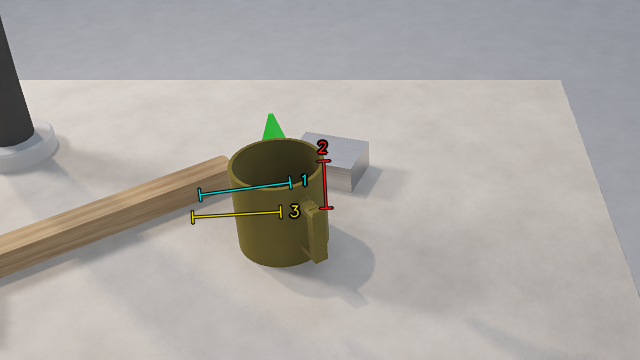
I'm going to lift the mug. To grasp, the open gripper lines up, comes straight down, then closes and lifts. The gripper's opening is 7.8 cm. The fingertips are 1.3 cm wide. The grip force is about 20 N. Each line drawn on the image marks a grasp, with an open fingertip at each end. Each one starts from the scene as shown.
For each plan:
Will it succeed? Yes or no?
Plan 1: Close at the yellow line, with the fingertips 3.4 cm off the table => Yes
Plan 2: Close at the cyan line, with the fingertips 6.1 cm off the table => Yes
